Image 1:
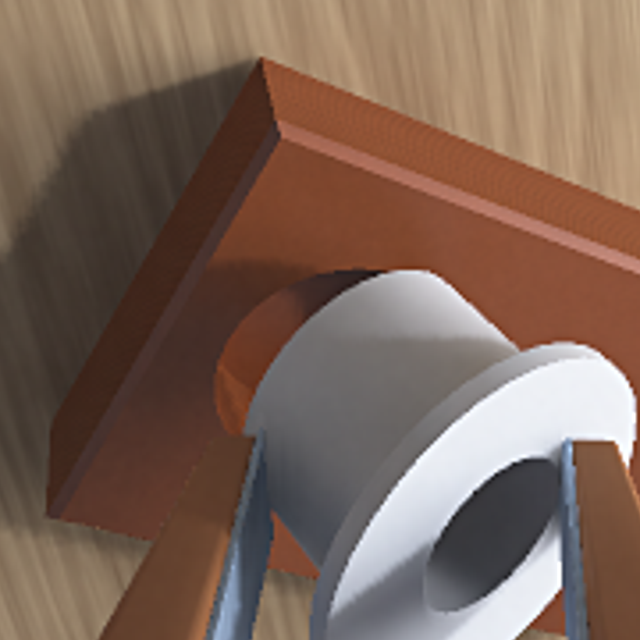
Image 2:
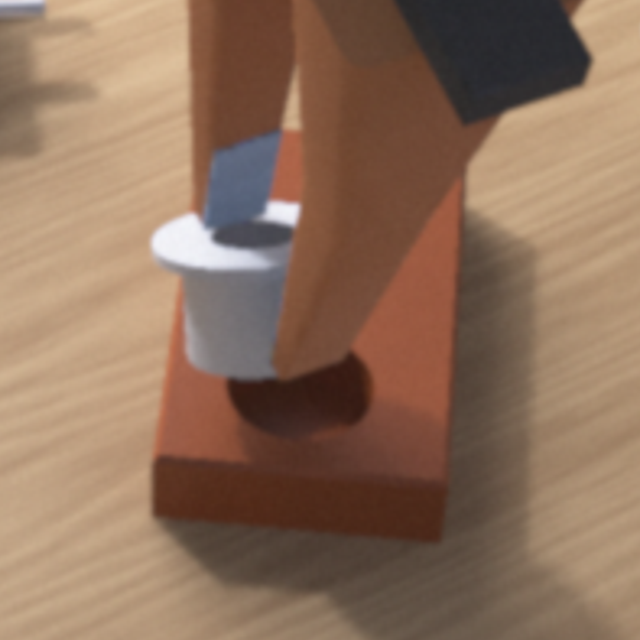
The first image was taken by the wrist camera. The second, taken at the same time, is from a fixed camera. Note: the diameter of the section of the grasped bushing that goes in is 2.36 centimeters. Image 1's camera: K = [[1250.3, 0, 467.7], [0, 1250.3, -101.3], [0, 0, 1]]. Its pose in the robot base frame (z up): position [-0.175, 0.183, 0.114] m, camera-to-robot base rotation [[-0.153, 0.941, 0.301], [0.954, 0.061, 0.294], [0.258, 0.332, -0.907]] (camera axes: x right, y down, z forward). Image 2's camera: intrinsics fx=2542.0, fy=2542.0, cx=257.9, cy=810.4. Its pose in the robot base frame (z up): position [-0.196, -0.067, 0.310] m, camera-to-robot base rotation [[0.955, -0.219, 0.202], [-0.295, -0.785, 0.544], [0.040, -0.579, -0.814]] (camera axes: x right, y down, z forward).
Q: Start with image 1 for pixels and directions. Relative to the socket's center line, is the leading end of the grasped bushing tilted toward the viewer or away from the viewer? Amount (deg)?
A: toward, 9.9°

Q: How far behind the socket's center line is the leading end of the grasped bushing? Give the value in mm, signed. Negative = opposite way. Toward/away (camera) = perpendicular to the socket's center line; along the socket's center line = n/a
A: -7

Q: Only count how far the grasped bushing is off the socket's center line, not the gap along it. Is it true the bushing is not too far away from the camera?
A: Yes

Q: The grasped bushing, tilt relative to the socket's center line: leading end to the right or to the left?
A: left

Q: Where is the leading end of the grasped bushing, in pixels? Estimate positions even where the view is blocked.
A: (358, 386)

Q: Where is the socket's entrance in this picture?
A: (338, 373)

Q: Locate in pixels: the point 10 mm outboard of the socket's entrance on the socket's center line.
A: (356, 446)

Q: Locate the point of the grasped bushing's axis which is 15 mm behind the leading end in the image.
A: (463, 501)

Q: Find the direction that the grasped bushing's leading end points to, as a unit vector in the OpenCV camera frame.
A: [-0.63, -0.35, 0.69]

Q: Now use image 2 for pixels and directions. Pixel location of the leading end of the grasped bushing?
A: (262, 351)

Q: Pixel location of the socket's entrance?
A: (300, 386)

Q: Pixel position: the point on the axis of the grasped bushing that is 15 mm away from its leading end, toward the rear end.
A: (256, 259)

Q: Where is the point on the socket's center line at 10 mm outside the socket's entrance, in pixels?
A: (304, 341)

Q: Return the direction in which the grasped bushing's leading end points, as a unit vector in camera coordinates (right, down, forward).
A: [0.06, 0.86, 0.50]

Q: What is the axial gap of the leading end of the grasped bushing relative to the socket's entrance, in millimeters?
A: 11 mm

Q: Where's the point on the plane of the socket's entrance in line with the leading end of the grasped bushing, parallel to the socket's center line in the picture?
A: (259, 398)

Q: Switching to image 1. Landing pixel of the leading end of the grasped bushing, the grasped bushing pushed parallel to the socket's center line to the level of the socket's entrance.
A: (338, 311)
